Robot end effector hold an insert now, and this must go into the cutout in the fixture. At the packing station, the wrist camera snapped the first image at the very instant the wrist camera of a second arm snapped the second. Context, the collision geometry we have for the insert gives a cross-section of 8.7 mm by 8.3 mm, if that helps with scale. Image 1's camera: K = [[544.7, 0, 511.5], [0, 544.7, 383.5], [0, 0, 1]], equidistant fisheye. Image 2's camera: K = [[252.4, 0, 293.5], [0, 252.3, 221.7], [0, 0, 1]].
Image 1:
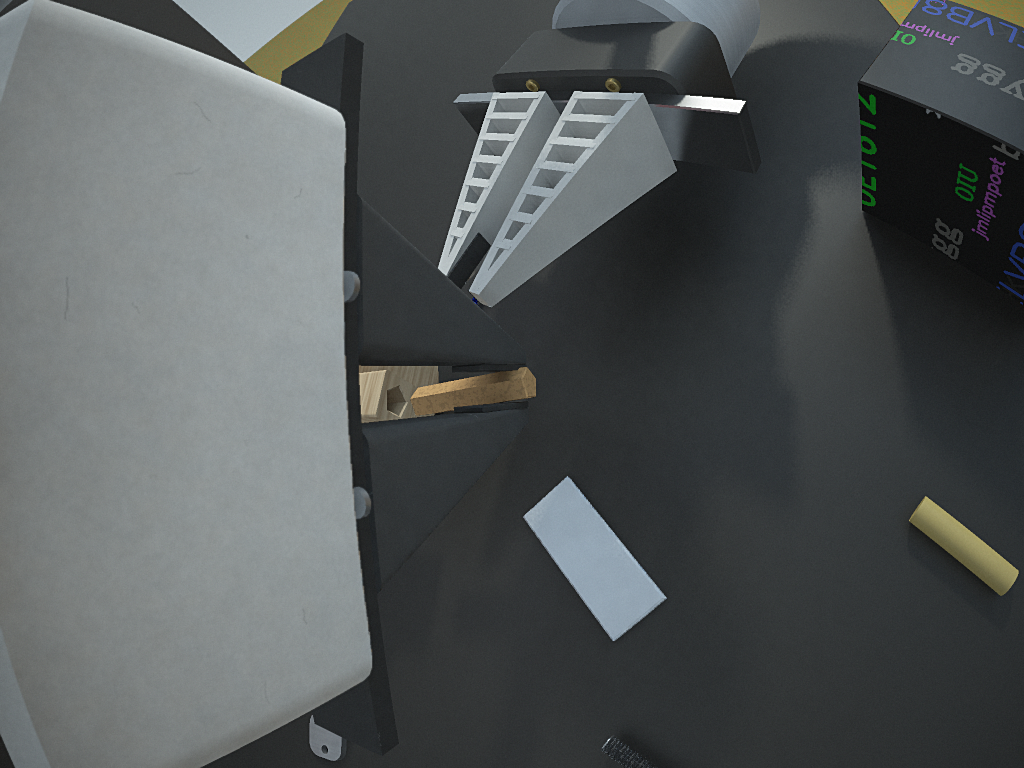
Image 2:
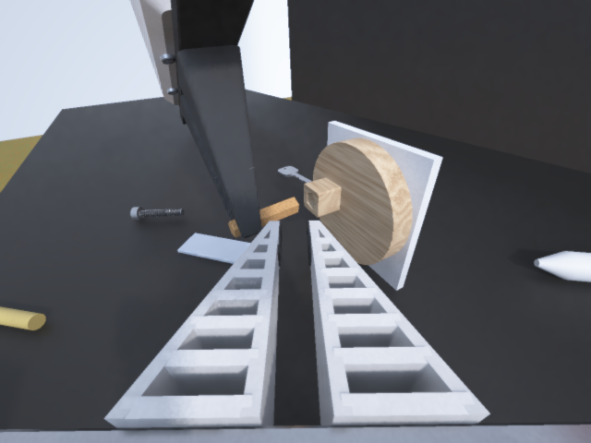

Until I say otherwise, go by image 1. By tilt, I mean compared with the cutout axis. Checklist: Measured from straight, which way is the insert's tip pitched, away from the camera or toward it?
The tip is pitched 3° toward the camera.
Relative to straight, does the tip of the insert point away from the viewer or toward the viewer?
toward
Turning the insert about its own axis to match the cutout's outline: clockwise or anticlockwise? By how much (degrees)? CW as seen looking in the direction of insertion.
Clockwise, 24°
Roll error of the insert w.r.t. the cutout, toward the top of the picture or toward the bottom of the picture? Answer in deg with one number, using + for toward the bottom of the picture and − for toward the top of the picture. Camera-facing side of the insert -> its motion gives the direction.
24
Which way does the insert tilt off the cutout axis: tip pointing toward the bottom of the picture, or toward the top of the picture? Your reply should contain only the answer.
Down
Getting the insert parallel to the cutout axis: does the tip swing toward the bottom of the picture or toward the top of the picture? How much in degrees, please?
Up, 5°
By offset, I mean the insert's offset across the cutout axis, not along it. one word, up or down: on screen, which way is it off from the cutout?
down
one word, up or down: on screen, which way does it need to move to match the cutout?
up
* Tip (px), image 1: (418, 403)
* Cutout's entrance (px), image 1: (396, 401)
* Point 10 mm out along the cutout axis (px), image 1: (421, 399)
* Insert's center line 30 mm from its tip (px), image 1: (505, 387)
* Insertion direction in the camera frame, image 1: [-0.86, 0.07, 0.50]
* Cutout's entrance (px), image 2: (310, 200)
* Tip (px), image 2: (295, 204)
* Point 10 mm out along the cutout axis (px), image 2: (295, 205)
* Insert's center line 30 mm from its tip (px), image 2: (245, 223)
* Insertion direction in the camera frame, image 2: [0.88, -0.30, 0.36]
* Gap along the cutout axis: 9 mm
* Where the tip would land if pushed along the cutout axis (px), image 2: (309, 199)
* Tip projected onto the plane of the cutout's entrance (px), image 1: (396, 404)
